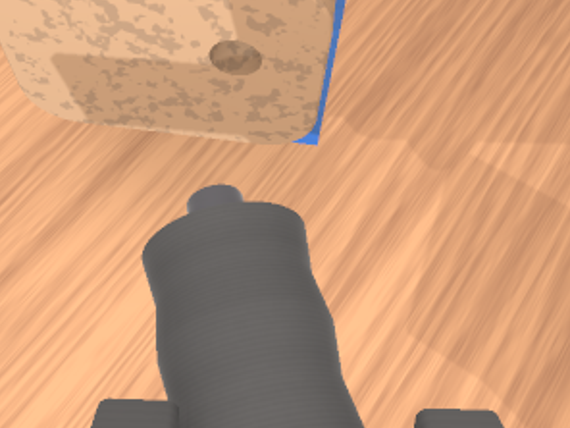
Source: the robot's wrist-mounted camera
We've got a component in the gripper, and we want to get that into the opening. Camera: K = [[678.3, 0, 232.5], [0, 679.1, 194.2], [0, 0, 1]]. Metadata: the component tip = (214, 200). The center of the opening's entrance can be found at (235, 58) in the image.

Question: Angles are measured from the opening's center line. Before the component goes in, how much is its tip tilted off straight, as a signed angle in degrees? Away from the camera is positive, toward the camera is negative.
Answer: +6.6°

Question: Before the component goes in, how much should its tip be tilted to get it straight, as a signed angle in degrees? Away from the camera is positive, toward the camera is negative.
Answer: -6.6°

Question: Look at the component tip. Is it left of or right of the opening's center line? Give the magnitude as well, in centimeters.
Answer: right, 0.06 cm
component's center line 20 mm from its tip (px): (249, 359)
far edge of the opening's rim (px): (232, 74)
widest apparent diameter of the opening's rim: 53 px
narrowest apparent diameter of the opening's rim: 34 px
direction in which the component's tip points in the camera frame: [-0.20, -0.83, 0.53]
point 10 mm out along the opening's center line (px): (224, 117)
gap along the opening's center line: 2.28 cm
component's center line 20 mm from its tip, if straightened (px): (184, 364)
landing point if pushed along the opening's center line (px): (240, 53)
